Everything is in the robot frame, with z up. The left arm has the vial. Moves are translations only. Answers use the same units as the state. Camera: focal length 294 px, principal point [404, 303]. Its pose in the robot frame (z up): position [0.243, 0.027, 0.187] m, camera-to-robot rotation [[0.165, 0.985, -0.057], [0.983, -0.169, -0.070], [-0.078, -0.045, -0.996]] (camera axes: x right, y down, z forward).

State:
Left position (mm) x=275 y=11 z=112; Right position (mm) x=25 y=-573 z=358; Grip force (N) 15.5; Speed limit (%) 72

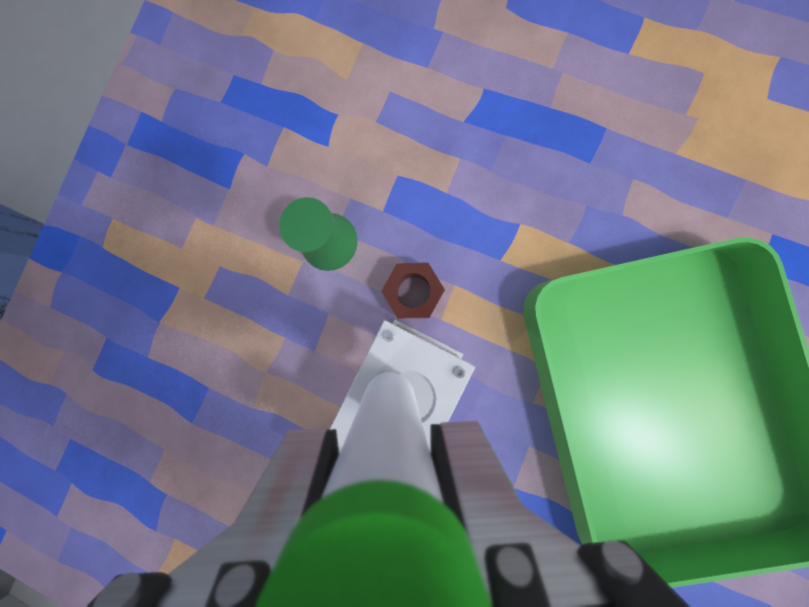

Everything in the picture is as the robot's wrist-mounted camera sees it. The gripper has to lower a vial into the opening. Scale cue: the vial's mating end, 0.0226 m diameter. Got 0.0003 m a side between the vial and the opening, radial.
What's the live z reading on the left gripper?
112
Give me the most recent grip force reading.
15.5 N
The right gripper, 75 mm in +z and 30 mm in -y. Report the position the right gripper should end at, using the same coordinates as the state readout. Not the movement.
x=25 y=-603 z=433
